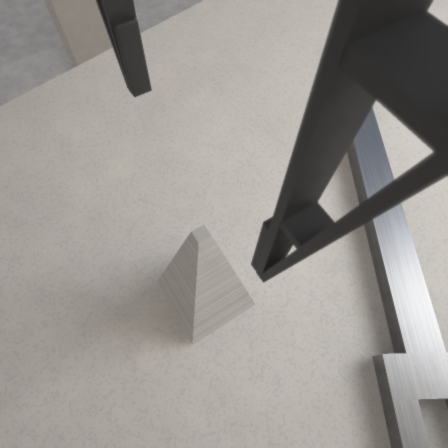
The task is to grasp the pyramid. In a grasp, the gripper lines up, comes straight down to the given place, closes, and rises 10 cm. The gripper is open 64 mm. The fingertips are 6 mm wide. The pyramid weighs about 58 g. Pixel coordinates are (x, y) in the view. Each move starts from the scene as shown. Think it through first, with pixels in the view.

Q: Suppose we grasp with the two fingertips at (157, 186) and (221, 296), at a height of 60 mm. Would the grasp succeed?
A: Way in: clear.
The fingers overlap it by 26 mm from their tips.
Width at the pads: 17 mm
Once gripped, the pads press on it about 15° from head-on.
Weight: about 58 g
Center of mass: (204, 280), 2 mm horizontally from the middle of where it's gripped
The pads can hold that.
Answer: Yes.

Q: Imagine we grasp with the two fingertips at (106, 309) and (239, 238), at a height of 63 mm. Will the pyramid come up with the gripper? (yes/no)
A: Way in: clear.
The fingers overlap it by 22 mm from their tips.
Width at the pads: 16 mm
Once gripped, the pads press on it about 15° from head-on.
Weight: about 58 g
Center of mass: (204, 280), 2 mm horizontally from the middle of where it's gripped
The pads can hold that.
Answer: yes

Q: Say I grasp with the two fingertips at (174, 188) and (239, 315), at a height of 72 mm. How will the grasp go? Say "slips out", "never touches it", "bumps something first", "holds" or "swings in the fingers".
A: Way in: clear.
The fingers overlap it by 14 mm from their tips.
Width at the pads: 11 mm
Once gripped, the pads press on it about 15° from head-on.
Weight: about 58 g
Center of mass: (204, 280), 1 mm horizontally from the middle of where it's gripped
The pads can hold that.
Answer: holds

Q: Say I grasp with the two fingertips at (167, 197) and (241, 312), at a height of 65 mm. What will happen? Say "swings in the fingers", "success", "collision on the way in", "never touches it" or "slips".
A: Way in: clear.
The fingers overlap it by 21 mm from their tips.
Width at the pads: 14 mm
Once gripped, the pads press on it about 15° from head-on.
Weight: about 58 g
Center of mass: (204, 280), 0 mm horizontally from the middle of where it's gripped
The pads can hold that.
Answer: success

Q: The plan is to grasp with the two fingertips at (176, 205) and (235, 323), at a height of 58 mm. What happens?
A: Way in: clear.
The fingers overlap it by 28 mm from their tips.
Width at the pads: 18 mm
Once gripped, the pads press on it about 15° from head-on.
Weight: about 58 g
Center of mass: (204, 280), 0 mm horizontally from the middle of where it's gripped
The pads can hold that.
Answer: It's held firmly, and lifts cleanly.

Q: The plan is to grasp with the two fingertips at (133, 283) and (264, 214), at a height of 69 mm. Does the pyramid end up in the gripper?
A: Way in: clear.
The fingers overlap it by 16 mm from their tips.
Width at the pads: 12 mm
Once gripped, the pads press on it about 15° from head-on.
Weight: about 58 g
Center of mass: (204, 280), 1 mm horizontally from the middle of where it's gripped
The pads can hold that.
Answer: Yes.
